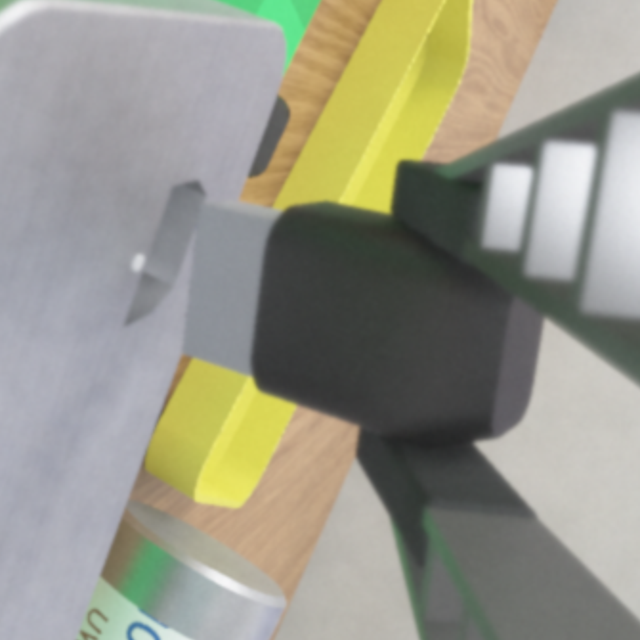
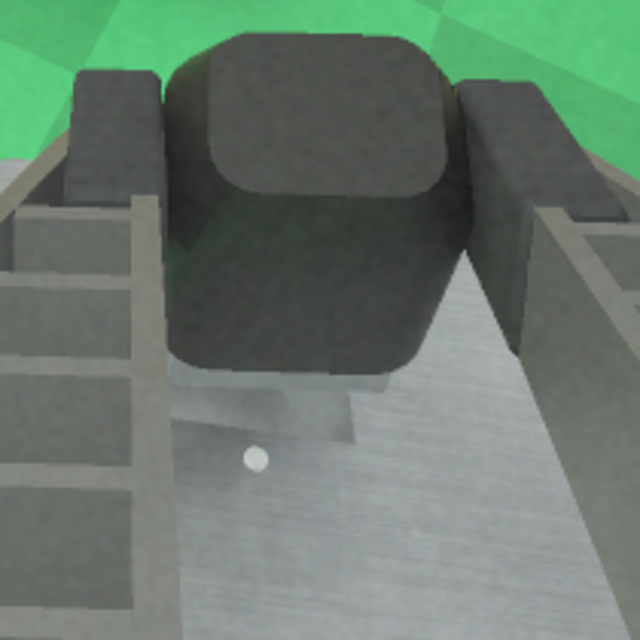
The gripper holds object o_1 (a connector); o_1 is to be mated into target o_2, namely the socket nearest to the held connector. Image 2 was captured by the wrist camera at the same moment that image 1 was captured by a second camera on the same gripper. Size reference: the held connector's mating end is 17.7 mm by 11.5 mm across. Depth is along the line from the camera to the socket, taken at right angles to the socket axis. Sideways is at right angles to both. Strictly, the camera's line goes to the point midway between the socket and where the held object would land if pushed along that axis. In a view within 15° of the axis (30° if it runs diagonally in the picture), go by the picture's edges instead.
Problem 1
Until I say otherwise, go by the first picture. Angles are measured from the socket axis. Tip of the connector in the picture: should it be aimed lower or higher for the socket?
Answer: higher

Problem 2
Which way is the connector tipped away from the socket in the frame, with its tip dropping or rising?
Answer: dropping

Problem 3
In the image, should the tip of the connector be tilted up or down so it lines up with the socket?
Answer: up

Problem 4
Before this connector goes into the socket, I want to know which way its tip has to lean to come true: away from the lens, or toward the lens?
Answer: Toward the lens

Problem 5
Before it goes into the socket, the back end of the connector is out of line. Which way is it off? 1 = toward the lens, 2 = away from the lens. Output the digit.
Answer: 1

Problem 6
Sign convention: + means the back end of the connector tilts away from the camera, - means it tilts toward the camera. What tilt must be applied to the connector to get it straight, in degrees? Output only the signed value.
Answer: +15
